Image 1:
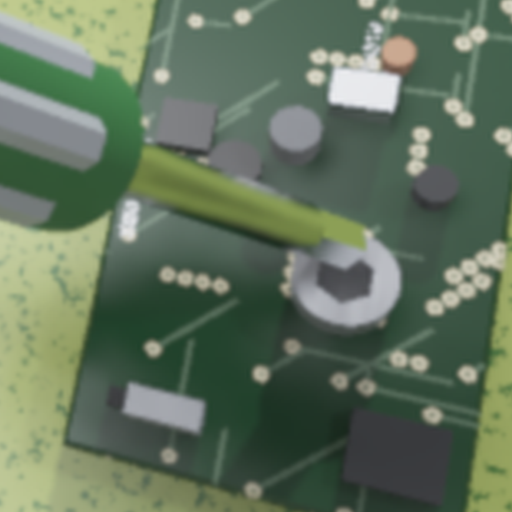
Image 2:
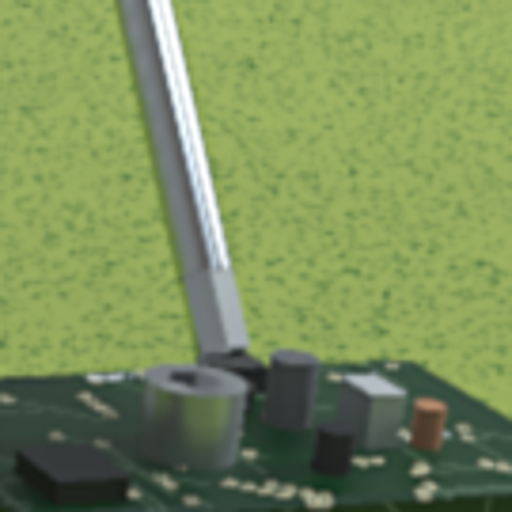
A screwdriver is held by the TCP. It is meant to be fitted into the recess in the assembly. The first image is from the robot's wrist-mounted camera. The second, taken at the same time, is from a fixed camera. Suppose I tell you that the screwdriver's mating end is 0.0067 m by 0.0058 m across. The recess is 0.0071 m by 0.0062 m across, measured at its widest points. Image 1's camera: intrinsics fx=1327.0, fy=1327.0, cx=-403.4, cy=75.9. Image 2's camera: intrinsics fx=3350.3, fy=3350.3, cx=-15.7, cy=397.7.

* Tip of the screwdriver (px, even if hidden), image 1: (344, 243)
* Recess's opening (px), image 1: (344, 277)
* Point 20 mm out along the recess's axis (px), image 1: (354, 246)
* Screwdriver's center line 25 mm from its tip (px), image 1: (223, 200)
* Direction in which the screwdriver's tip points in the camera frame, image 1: [0.84, 0.26, 0.48]
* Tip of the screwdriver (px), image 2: (223, 356)
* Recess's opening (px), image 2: (195, 379)
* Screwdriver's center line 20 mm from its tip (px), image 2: (186, 194)
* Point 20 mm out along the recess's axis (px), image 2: (217, 215)
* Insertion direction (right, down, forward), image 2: [-0.11, 0.95, 0.31]
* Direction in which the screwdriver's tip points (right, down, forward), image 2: [0.21, 0.97, -0.15]
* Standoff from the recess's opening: 2 mm
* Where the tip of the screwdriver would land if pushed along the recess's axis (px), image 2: (220, 376)
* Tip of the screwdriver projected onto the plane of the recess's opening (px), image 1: (343, 247)

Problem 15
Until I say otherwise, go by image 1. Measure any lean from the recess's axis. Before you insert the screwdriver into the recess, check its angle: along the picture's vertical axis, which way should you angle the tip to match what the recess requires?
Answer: Up

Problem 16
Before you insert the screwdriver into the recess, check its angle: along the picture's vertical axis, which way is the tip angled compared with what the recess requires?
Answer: Down

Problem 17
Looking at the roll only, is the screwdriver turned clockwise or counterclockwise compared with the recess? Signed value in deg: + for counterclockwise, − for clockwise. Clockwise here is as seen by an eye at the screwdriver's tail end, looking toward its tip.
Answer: 14.4

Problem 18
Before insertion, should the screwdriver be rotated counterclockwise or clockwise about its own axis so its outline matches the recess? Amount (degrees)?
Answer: Clockwise, 14.4°

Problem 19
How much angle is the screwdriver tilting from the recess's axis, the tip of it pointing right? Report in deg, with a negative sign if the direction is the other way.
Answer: 32.0

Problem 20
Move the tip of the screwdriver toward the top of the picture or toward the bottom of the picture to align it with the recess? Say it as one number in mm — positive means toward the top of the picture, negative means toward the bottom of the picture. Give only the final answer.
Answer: -4

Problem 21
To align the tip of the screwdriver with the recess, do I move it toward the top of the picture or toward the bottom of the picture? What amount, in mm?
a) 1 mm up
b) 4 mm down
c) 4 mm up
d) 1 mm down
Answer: b

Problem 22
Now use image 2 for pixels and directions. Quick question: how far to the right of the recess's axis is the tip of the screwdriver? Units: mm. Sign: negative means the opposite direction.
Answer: 3

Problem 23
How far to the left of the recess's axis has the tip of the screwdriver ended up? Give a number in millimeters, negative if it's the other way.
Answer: -3
